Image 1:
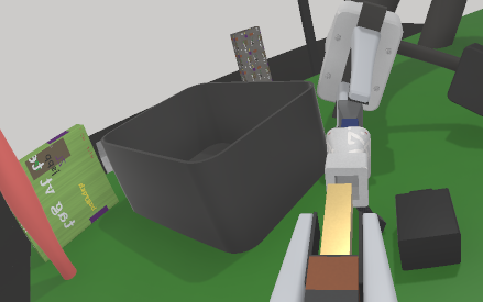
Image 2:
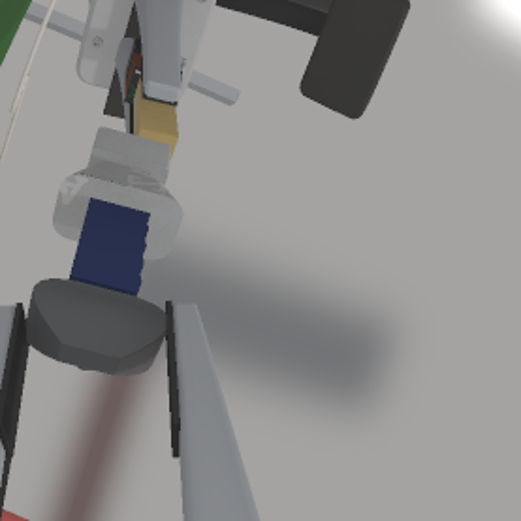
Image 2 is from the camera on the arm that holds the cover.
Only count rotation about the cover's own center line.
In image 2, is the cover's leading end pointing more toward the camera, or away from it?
Away

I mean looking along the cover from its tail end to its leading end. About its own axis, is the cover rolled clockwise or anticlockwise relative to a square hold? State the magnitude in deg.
Clockwise, 16 degrees
